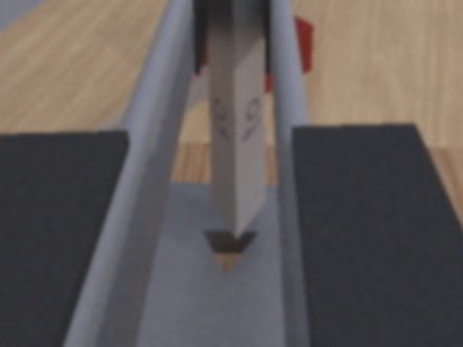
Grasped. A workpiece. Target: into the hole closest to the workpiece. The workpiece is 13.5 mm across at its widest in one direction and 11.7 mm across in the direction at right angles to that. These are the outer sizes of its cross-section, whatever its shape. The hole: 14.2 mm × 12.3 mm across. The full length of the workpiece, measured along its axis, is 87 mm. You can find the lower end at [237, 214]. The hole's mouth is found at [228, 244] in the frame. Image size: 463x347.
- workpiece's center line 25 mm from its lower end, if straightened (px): [239, 124]
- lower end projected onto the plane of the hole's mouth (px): [237, 233]
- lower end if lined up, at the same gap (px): [229, 225]

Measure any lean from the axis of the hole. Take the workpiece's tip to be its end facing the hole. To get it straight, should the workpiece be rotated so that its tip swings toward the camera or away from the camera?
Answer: Away from the camera

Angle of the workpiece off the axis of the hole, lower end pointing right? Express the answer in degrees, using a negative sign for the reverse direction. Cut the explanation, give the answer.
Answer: 2

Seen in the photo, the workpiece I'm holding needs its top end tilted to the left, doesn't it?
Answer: No

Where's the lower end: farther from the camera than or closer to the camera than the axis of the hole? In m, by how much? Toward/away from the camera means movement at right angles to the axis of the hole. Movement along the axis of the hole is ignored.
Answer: 0.0033 m farther
